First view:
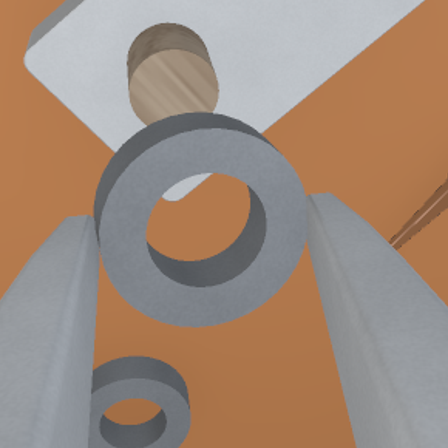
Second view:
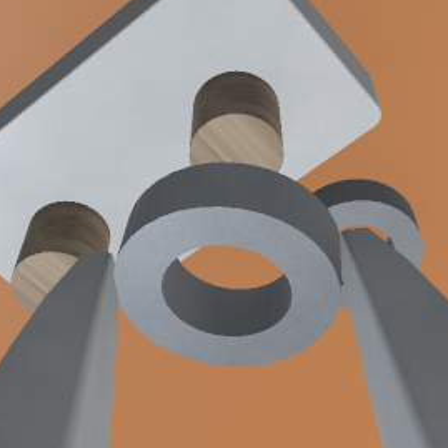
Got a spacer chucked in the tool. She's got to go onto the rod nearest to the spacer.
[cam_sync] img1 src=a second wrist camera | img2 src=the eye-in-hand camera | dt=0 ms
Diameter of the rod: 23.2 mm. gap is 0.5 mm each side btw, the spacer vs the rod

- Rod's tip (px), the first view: (174, 92)
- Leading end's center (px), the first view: (194, 208)
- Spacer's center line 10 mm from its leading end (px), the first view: (204, 226)
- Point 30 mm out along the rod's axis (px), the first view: (183, 139)
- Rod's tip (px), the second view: (236, 155)
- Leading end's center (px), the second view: (234, 246)
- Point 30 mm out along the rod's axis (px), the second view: (237, 225)
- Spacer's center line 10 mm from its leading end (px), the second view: (228, 282)
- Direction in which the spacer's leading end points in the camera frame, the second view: [0.05, -0.63, 0.77]
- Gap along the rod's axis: 48 mm
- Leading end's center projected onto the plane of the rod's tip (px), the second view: (233, 128)
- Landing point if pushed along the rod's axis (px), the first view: (177, 119)

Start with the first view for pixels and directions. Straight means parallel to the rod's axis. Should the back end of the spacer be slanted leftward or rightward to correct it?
It should be slanted leftward.

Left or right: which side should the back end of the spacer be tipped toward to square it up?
Left

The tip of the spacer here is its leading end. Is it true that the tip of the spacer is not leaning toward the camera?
Yes

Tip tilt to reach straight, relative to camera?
6° toward the camera.

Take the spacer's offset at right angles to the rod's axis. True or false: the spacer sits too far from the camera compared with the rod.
True

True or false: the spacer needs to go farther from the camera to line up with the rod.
False
